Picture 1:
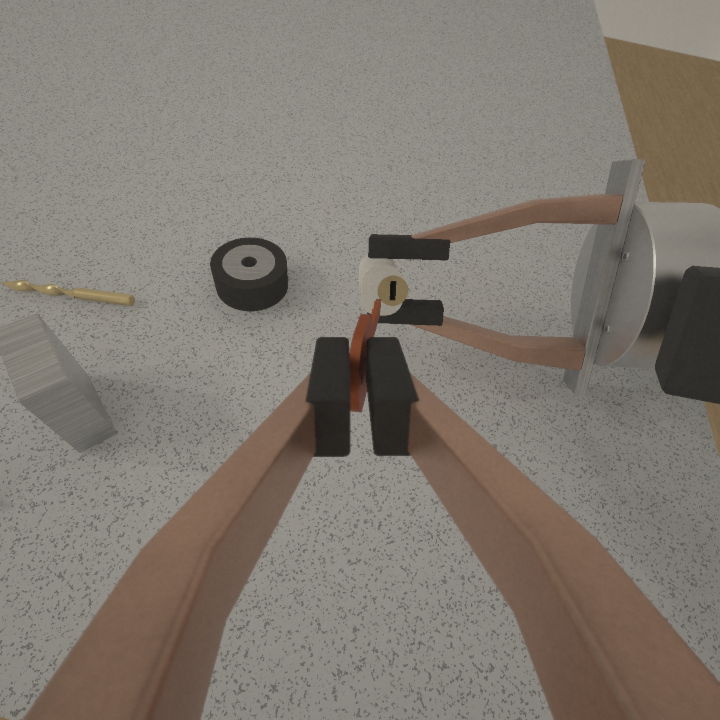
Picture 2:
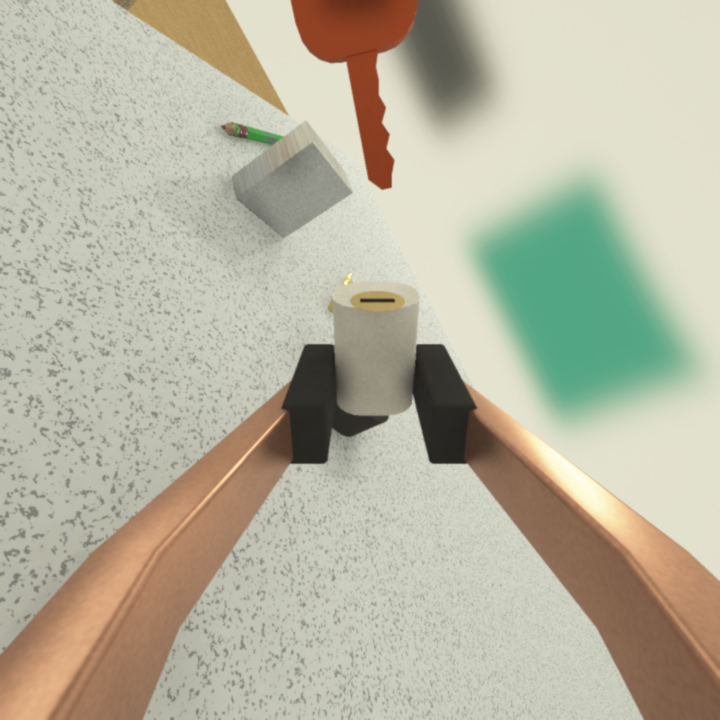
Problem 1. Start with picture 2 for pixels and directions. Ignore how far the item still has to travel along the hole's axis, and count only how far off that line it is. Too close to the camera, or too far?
Too far.
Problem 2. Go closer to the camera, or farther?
Closer.
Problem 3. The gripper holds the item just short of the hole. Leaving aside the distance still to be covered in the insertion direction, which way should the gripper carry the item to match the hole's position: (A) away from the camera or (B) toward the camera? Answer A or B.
B
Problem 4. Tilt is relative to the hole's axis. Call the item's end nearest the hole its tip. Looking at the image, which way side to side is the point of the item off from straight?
Right
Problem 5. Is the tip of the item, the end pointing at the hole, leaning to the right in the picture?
Yes
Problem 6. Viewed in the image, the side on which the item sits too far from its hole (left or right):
Right
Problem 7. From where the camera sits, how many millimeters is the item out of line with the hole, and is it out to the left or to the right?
2 mm, to the right
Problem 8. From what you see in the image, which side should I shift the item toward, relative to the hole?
The left
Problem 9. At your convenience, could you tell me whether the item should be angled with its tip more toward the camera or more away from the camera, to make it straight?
Away
